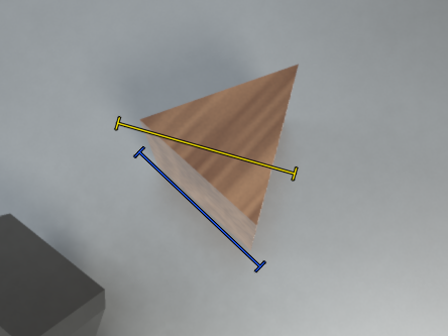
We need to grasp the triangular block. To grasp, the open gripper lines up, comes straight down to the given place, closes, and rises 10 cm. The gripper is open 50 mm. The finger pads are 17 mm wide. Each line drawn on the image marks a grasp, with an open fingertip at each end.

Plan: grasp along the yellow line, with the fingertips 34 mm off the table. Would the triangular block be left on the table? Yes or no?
No
